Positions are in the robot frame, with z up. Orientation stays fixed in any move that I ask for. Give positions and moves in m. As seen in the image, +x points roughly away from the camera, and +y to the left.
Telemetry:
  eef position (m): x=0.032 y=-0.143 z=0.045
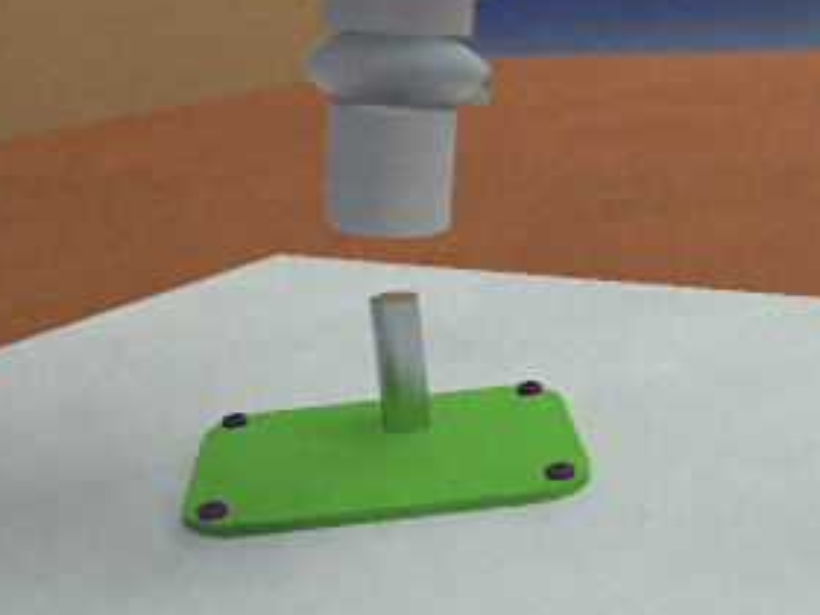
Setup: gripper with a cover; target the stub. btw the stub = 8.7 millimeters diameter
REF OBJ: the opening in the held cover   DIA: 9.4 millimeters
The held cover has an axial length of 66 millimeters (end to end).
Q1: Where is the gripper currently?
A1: x=0.032 y=-0.143 z=0.045
